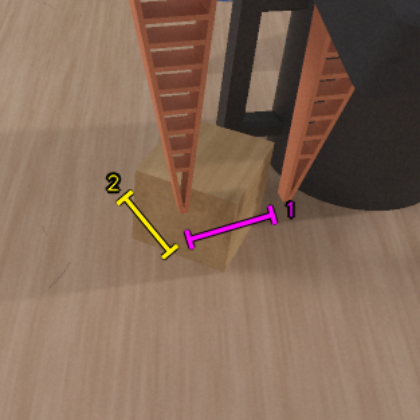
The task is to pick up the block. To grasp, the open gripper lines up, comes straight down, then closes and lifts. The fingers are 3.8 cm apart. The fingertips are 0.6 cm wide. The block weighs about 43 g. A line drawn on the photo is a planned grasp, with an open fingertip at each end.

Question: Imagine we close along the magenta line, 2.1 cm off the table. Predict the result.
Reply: It slips out as the fingers close.
